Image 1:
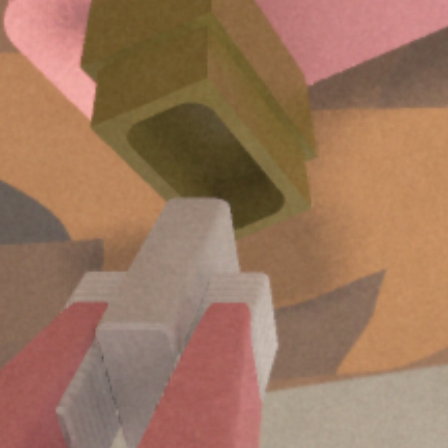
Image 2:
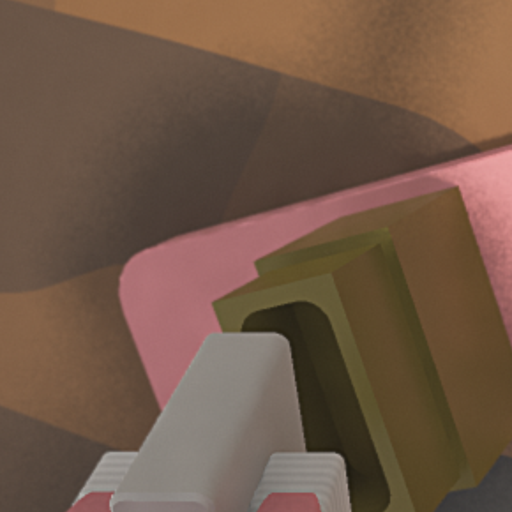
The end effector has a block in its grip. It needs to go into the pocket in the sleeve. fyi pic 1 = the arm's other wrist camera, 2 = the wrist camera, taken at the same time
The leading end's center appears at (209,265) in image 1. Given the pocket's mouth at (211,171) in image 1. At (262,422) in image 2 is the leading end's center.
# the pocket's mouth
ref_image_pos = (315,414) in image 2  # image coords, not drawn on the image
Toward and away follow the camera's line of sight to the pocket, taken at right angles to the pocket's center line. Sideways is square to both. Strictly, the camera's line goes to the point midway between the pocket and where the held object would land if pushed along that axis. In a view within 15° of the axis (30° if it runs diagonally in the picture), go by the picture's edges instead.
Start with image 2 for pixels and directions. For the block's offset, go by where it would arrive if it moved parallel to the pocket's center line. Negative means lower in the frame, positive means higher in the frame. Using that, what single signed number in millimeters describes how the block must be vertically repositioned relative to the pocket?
-3 mm

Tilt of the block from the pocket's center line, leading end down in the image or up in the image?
Up

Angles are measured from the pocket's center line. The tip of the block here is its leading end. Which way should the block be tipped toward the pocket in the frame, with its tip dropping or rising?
dropping

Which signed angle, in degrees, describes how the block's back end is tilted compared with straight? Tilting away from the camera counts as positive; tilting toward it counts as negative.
-2°

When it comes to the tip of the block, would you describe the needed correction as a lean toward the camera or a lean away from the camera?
Toward

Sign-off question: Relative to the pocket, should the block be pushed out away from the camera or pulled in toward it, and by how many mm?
Out away from the camera, 5 mm

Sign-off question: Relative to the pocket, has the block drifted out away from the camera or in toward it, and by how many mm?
In toward the camera, 5 mm

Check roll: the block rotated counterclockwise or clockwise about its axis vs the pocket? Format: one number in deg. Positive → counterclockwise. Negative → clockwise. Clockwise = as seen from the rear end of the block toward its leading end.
-20

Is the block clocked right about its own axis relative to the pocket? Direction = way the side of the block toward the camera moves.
Yes
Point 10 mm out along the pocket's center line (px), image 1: (212,218)
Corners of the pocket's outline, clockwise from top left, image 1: (115,131), (200,95), (292,206), (220,236)
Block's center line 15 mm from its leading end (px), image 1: (177,338)
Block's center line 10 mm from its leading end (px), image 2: (235,482)
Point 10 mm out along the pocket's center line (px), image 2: (273,450)
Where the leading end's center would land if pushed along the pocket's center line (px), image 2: (324,374)
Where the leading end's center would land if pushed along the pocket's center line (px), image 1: (208,197)
